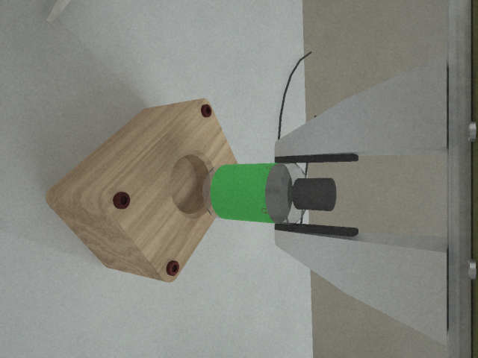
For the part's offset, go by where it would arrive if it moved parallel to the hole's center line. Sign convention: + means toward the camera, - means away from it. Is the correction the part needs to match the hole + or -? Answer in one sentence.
The correction is +.

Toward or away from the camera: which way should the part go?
Toward the camera

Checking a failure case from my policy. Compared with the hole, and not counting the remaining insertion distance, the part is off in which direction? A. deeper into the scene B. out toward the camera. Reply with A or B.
A

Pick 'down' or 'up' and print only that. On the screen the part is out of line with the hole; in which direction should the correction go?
up
